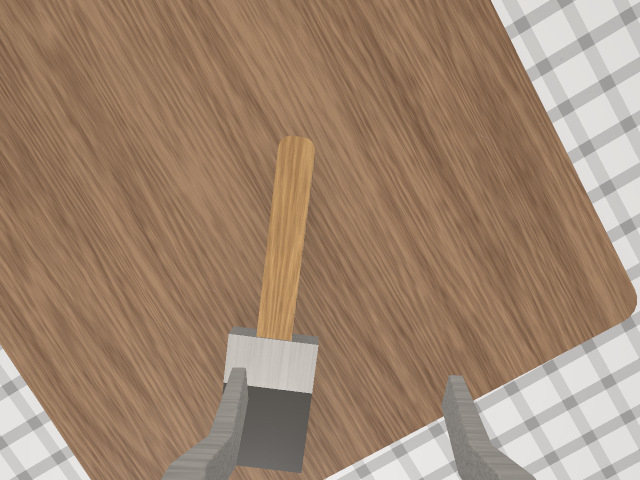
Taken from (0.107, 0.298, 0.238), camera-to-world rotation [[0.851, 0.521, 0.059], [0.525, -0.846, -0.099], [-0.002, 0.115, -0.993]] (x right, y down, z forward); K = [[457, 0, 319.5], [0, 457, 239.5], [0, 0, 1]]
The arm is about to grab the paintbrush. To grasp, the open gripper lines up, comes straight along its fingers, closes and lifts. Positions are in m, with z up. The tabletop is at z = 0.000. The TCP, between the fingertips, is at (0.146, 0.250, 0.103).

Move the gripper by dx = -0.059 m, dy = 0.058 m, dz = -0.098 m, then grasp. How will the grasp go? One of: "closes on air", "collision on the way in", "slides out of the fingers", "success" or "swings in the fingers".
success

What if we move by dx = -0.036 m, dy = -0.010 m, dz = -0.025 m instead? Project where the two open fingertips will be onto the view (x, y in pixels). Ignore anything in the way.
(158, 326) and (327, 332)

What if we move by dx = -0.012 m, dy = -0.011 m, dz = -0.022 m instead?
(211, 364) and (382, 370)
